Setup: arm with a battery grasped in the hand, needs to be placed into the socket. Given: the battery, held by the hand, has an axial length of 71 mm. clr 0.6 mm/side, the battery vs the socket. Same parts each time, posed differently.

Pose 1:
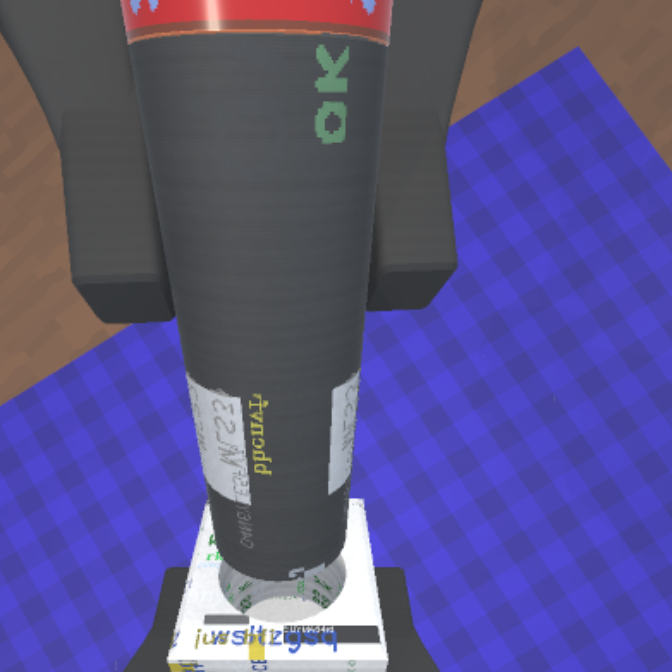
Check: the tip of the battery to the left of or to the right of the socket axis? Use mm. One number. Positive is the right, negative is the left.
0.0
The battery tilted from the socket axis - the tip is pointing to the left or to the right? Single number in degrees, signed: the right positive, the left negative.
0

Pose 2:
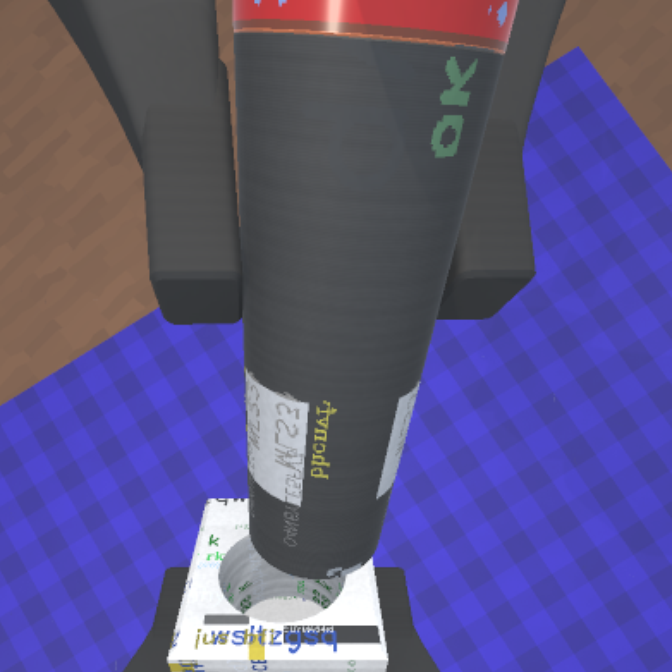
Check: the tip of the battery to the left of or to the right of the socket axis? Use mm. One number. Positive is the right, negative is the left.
5.4
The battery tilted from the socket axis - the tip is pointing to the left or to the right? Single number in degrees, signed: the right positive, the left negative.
-3

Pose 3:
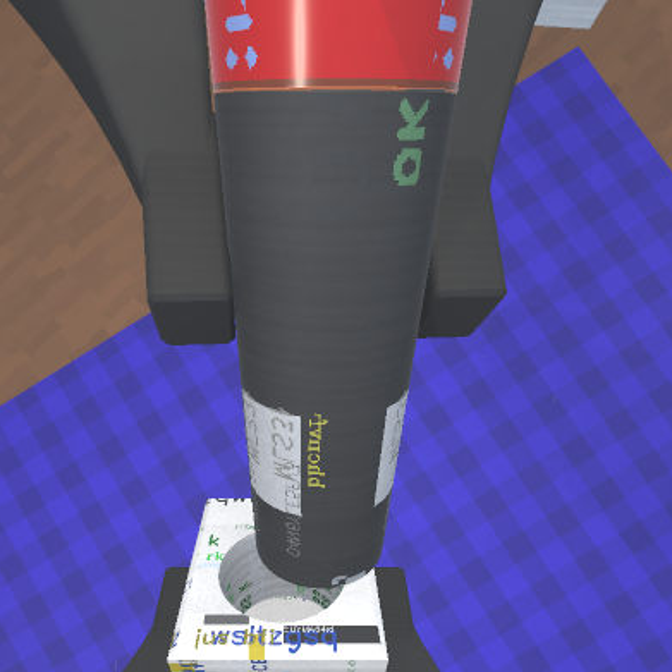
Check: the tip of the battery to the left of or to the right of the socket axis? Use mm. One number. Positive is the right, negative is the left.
6.3
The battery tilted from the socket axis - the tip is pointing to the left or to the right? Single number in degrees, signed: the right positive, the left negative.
0

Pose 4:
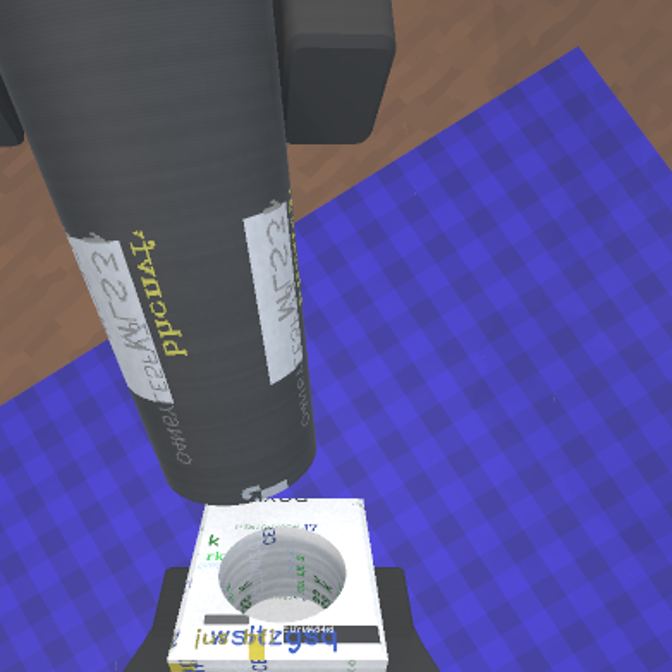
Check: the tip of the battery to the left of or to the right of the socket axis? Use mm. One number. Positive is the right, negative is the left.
-5.1
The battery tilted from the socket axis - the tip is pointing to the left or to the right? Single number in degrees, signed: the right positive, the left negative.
6

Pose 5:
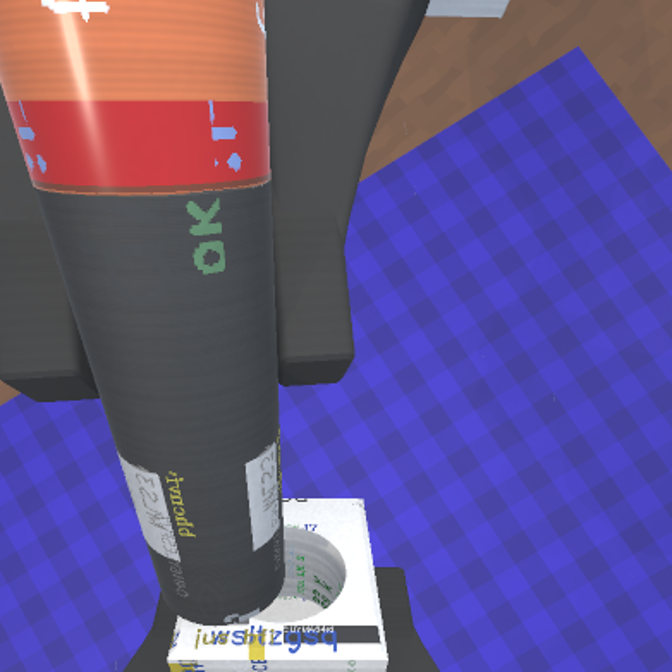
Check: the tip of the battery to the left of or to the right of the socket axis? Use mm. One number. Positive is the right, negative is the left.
-10.1
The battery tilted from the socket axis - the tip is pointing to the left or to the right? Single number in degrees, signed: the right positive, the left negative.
0

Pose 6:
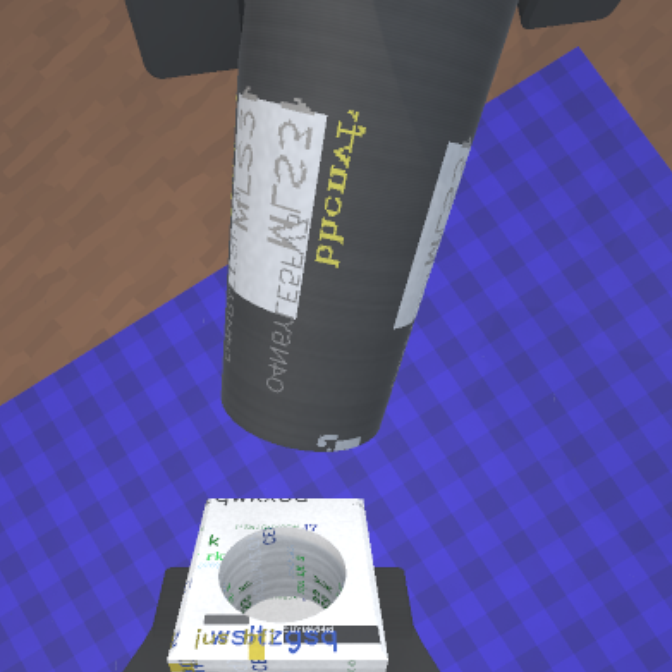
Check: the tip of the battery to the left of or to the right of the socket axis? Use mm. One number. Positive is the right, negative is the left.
3.4
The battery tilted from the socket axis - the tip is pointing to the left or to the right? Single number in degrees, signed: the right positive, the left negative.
-9

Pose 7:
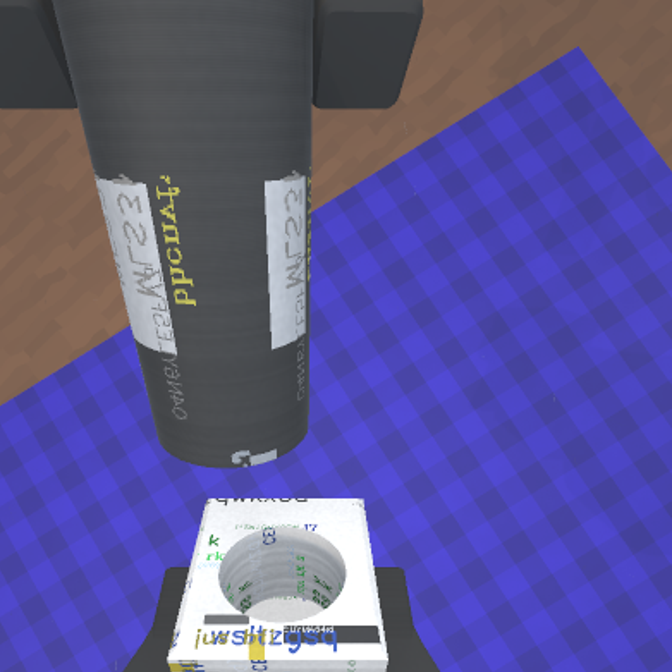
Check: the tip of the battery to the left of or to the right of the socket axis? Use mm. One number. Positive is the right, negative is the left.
-5.7
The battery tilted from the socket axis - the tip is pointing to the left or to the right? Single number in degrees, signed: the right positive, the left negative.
0

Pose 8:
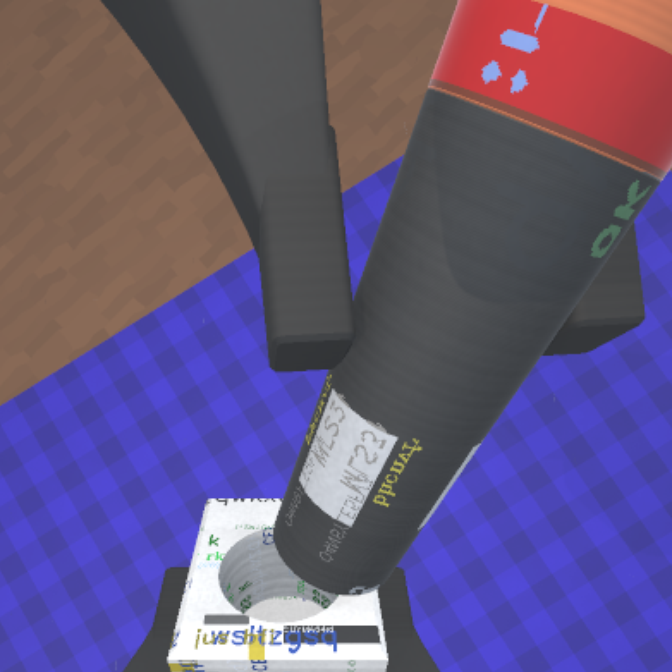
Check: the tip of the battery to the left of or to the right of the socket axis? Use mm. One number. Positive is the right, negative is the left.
8.7
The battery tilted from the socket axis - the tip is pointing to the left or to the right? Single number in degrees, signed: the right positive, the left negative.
-16
